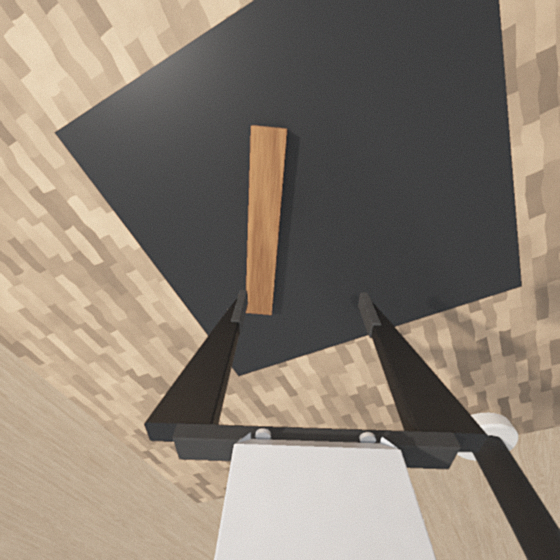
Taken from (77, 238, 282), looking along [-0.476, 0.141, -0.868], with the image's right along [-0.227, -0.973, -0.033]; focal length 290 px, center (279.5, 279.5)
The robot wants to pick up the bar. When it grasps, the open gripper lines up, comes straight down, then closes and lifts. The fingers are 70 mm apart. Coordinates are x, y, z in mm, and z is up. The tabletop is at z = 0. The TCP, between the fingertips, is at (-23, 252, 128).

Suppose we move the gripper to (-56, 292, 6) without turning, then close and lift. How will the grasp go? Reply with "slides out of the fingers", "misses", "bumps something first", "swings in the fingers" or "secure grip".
secure grip

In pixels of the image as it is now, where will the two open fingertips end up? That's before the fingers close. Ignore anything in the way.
(235, 266) and (300, 267)

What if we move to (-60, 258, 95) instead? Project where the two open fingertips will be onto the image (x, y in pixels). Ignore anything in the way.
(258, 313) and (347, 315)

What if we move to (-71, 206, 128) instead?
(331, 342) and (433, 344)

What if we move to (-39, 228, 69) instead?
(290, 268) and (375, 269)

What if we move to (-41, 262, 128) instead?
(241, 321) and (346, 323)

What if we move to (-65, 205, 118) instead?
(329, 325) and (428, 328)

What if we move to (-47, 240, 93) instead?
(277, 294) and (368, 296)

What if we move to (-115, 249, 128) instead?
(283, 392) and (373, 394)

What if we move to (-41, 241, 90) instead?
(274, 286) and (365, 288)
